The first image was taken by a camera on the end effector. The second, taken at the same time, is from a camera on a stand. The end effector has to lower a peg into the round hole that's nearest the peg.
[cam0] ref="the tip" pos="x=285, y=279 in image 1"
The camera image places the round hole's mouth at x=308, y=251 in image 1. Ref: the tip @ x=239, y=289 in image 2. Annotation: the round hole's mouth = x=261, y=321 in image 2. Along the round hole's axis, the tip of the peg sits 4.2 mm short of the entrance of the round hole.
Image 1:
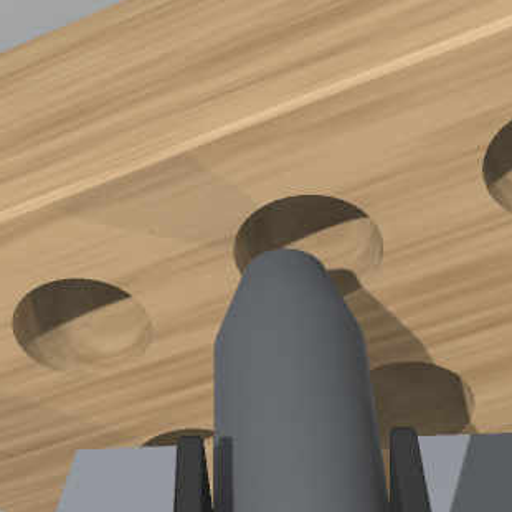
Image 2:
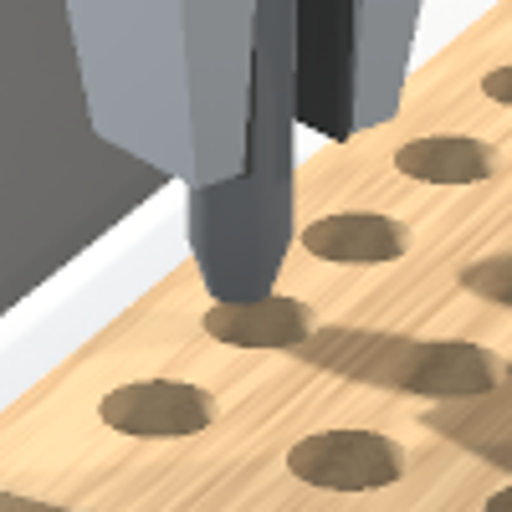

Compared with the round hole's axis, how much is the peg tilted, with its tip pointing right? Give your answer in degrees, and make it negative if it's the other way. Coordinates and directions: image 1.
-0.5
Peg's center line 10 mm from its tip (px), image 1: x=292, y=383
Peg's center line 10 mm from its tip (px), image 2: x=240, y=209
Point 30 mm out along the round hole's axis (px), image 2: x=261, y=77
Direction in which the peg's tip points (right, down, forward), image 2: [0.06, 0.88, 0.47]
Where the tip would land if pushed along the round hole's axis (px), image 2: x=239, y=323
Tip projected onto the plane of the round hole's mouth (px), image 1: x=282, y=242
